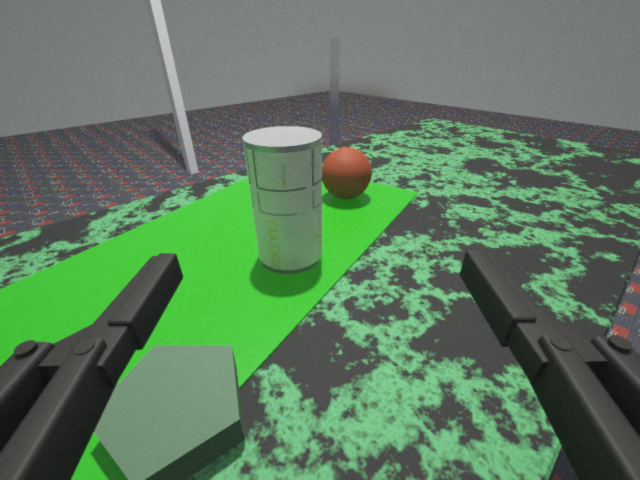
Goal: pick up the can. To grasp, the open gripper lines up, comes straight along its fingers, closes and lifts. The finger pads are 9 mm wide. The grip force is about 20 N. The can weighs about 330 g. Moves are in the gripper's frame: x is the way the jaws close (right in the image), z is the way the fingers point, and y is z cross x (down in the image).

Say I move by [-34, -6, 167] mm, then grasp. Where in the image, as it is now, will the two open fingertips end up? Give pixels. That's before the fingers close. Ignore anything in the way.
[212, 137] and [344, 135]

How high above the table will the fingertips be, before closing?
123 mm

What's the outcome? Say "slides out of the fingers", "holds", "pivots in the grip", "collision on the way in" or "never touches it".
holds

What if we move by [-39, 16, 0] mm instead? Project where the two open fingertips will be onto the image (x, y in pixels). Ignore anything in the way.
[94, 296] and [357, 294]

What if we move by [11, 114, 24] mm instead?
[254, 386] and [423, 385]

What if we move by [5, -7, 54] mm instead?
[225, 191] and [434, 189]

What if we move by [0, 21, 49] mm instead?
[223, 242] and [419, 240]

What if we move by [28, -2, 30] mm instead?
[263, 222] and [498, 220]

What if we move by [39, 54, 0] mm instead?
[290, 355] and [518, 353]

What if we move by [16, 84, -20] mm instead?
[242, 433] and [471, 431]

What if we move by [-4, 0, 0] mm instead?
[169, 265] and [450, 262]
